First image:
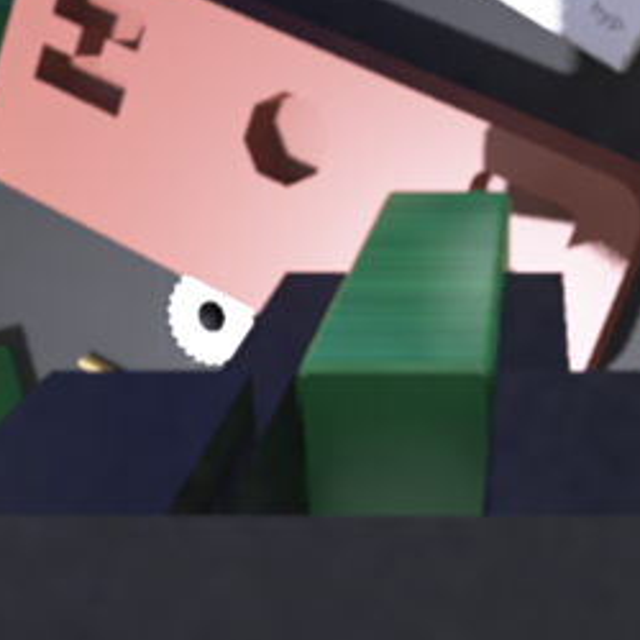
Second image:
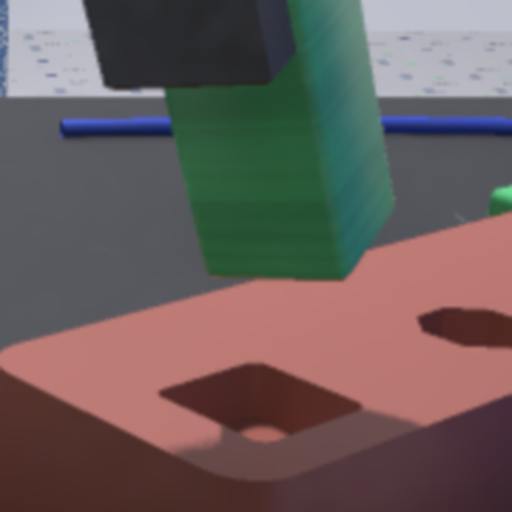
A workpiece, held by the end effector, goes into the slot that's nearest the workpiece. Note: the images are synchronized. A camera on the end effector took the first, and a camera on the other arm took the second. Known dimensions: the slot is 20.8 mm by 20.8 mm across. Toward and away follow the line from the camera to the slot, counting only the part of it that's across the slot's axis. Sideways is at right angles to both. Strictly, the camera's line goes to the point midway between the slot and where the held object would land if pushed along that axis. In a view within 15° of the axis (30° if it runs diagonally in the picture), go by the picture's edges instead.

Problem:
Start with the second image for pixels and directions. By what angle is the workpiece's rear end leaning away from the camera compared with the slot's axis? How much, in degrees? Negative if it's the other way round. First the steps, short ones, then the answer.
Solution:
If it were straight, the workpiece would be seen about 73° from end-on
It's seen about 62° from end-on
Its rear end leans 73 - 62 = 11° nearer to the camera, so its tip points further from the camera
=> -11
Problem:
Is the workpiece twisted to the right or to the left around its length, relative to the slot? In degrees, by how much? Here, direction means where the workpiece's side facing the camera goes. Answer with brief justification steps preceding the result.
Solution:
Across its tip, its midline runs from [237, 242] to [369, 245]
Matched to the slot, that would run from [250, 231] to [356, 257]
So it's rolled about 20° to the right
=> right, 20 degrees
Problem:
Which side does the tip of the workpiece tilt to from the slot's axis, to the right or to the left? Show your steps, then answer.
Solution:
Tip at [301, 243]
20 mm back along its center line: [273, 103]
If it were straight, that would be at [315, 91]
The difference has a component of 40.7 px to the left
At about 8.15 px/mm, that's 40.7 / 8.15 = 5.0 mm
Its rear end leans asin(5.0 / 20) = 14° that way, so its tip points to the right
=> right
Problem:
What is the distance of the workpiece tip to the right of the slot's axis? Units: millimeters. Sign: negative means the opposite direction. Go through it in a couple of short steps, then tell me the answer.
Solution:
Tip at [301, 243], slot at [259, 399]
Gap along the axis ≈ 21.7 mm
Pushed straight in, it lands at [287, 397]
Its miss has a component of 27.1 px to the right
Scale that way ≈ 7.53 px/mm
Offset = 27.1 / 7.53 = 3.6 mm
=> 3.6
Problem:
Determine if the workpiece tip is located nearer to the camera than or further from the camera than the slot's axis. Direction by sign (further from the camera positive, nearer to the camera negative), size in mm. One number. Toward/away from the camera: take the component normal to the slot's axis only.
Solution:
1.6
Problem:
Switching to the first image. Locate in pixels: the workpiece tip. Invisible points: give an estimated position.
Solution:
[449, 248]
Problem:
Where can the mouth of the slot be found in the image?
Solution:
[506, 242]
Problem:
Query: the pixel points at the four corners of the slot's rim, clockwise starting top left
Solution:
[475, 167], [579, 213], [537, 317], [437, 269]
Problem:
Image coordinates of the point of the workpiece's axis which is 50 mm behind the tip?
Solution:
[407, 415]
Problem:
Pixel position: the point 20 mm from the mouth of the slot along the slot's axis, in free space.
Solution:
[468, 264]
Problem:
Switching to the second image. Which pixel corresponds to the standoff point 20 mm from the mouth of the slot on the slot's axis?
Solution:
[271, 257]
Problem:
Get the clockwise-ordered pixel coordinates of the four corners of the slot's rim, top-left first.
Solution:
[150, 392], [256, 359], [370, 406], [263, 444]
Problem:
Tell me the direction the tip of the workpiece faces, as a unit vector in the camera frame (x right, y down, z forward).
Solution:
[0.26, 0.83, 0.48]
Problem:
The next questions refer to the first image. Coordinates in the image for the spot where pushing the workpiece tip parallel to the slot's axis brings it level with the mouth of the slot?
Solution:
[492, 225]
